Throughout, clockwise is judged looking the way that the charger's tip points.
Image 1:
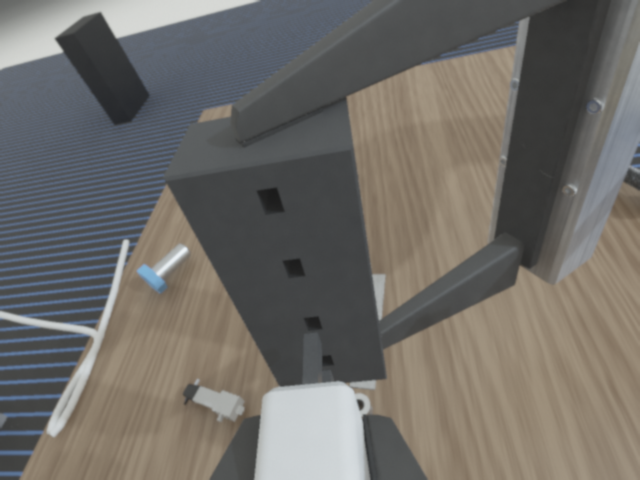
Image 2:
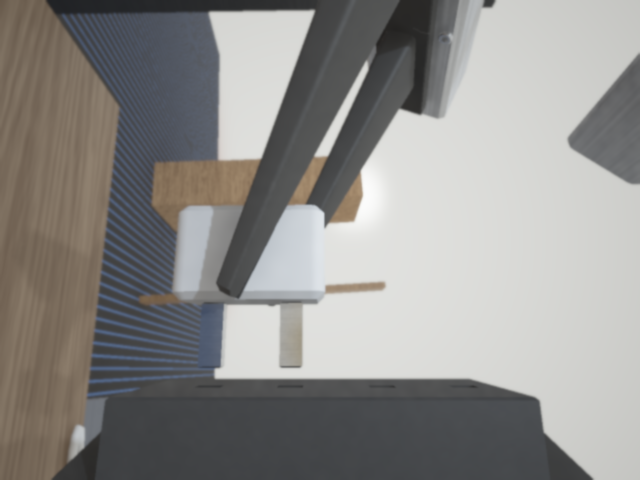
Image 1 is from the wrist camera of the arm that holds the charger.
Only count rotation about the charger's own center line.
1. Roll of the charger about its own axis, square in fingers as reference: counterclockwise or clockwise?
Counterclockwise
